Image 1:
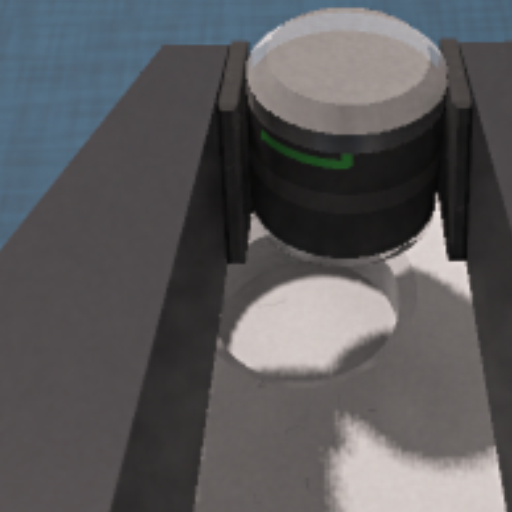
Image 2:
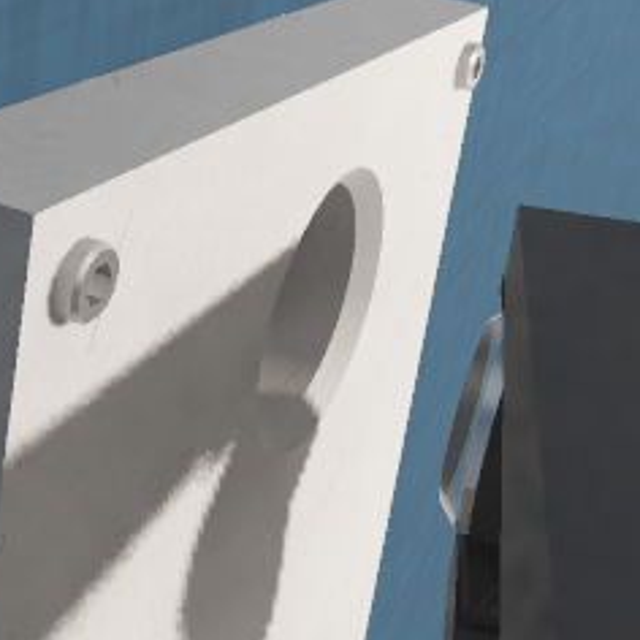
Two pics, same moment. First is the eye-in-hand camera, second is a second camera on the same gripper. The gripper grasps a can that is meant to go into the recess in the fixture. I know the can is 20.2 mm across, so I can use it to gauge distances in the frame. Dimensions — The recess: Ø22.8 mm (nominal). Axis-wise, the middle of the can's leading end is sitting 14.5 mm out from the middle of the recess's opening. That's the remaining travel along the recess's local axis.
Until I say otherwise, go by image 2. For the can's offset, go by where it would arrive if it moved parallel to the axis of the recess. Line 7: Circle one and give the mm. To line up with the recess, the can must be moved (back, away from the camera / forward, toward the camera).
Forward, toward the camera, 2.1 mm
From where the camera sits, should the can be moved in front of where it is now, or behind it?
in front
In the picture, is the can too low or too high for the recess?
It's too low in the picture.
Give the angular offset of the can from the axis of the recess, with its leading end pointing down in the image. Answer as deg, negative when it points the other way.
1
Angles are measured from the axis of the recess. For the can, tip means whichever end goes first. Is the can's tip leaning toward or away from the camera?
It's leaning toward the camera.
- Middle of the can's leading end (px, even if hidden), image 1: (343, 212)
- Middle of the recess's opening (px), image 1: (305, 289)
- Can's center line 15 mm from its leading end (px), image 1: (346, 107)
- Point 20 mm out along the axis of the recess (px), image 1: (299, 177)
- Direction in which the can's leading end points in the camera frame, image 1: [-0.03, 0.76, 0.64]
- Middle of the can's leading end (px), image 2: (466, 408)
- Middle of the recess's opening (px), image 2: (324, 311)
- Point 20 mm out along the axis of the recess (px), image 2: (537, 380)
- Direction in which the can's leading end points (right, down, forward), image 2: [-0.95, -0.25, 0.21]
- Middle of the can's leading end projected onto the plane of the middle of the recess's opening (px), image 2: (316, 358)
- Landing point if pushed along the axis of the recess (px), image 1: (344, 291)
